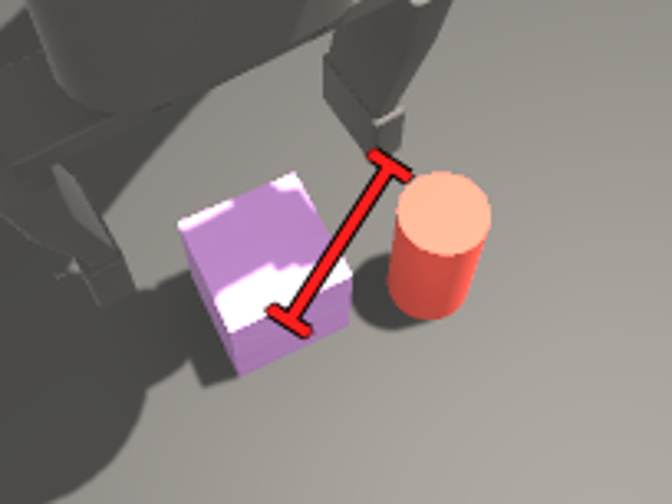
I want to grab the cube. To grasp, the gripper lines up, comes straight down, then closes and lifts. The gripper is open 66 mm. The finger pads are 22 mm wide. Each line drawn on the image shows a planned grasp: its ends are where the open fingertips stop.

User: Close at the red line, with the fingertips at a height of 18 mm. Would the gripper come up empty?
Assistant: Yes.
